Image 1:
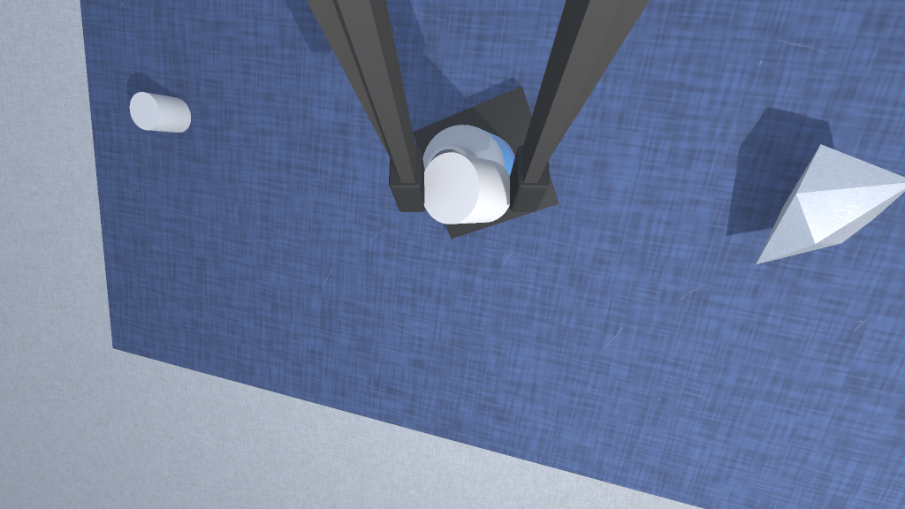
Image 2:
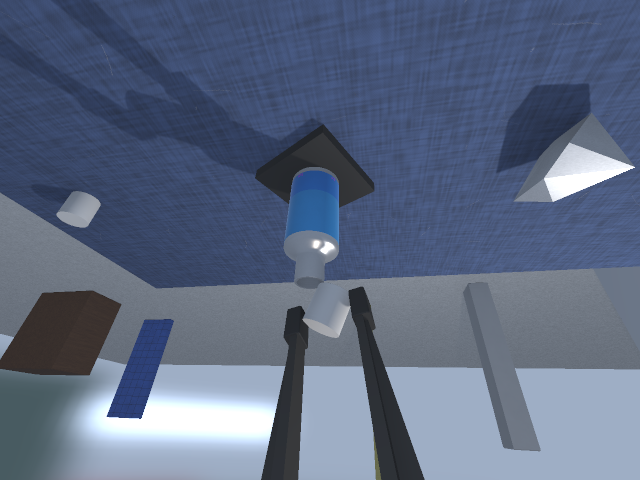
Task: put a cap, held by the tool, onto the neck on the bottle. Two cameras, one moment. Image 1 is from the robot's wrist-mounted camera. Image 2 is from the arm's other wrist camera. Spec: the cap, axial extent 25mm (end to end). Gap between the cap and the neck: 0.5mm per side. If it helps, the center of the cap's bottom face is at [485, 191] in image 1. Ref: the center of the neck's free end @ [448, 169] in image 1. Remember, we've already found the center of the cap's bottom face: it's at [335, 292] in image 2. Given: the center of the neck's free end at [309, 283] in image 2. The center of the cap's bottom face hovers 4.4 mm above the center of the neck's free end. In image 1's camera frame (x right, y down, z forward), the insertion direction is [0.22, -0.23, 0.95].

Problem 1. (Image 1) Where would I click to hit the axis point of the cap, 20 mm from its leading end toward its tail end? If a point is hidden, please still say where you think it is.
[456, 189]
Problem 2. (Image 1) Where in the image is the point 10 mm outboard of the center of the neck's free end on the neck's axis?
[442, 170]
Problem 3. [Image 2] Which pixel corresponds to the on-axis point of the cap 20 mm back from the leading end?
[323, 321]
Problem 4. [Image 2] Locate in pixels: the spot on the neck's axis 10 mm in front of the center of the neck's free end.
[308, 297]
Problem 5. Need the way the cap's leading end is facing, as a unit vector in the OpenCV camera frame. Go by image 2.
[0.40, -0.78, 0.49]
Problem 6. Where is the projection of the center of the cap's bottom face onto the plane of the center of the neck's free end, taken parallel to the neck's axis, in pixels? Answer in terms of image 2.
[335, 285]
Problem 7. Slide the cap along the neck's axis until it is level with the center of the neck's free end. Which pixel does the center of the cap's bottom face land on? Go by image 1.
[487, 190]
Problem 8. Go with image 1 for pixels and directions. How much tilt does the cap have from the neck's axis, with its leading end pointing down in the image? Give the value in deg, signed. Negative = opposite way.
5
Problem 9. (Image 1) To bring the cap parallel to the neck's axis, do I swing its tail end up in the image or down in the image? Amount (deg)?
down, 5°
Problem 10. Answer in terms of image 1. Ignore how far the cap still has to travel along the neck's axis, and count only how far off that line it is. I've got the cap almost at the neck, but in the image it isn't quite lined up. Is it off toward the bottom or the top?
bottom
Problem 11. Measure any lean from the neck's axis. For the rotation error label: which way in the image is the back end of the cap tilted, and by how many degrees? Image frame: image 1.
Left, 20°
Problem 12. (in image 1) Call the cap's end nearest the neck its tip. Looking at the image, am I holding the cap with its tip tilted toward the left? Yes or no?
No
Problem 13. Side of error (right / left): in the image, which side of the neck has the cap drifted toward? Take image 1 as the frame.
Right
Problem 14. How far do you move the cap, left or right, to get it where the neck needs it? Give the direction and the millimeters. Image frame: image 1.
15.5 mm left
